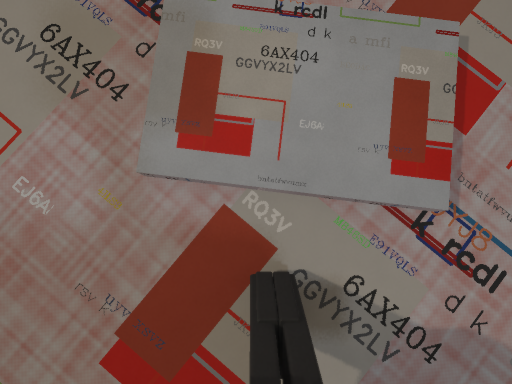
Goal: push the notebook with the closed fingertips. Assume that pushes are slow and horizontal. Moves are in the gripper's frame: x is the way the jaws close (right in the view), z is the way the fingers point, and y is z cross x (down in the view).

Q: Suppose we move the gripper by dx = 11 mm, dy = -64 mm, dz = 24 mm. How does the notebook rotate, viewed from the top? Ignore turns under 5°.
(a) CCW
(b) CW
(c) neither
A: c

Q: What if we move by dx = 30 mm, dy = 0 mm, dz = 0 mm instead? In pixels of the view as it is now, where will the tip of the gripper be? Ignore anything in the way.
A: (338, 295)
